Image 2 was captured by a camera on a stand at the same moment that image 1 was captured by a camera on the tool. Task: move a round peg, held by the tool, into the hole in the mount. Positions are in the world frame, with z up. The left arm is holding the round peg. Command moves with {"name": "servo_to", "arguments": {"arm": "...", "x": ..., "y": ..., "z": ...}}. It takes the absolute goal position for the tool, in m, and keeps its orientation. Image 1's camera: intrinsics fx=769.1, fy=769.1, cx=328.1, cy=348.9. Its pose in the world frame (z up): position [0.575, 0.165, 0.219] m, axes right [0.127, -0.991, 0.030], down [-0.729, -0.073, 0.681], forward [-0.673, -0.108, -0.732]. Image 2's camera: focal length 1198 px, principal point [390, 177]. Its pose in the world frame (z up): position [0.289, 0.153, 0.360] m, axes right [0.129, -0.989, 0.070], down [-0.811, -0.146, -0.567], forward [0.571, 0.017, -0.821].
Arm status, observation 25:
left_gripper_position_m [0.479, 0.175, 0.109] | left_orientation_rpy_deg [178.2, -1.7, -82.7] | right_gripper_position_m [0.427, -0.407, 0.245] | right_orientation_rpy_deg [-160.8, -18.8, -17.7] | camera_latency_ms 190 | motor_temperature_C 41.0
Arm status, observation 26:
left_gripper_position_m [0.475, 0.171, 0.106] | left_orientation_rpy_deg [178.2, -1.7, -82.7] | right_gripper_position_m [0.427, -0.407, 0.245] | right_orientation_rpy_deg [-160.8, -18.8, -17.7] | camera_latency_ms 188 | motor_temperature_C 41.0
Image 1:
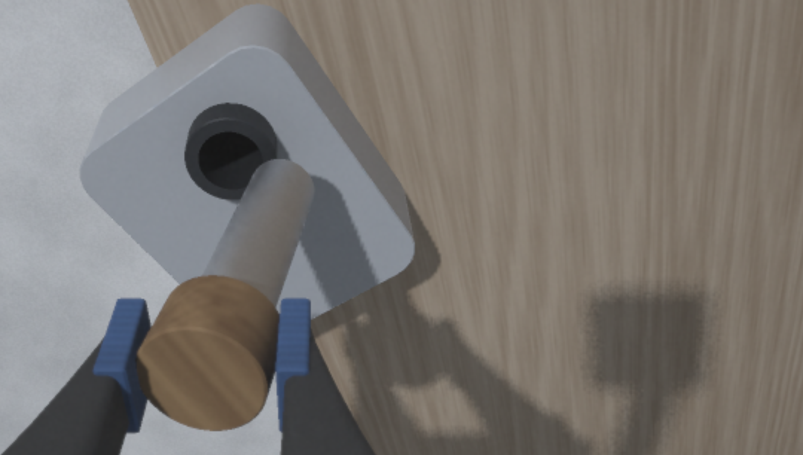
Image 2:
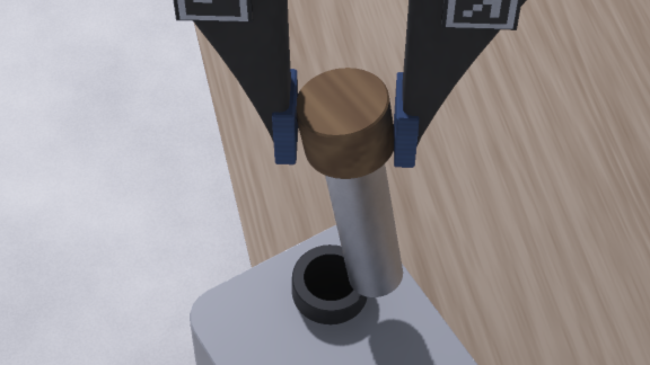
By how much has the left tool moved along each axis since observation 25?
[-0.004, -0.004, -0.003]
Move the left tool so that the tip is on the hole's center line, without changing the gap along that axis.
{"name": "servo_to", "arguments": {"arm": "left", "x": 0.477, "y": 0.185, "z": 0.106}}
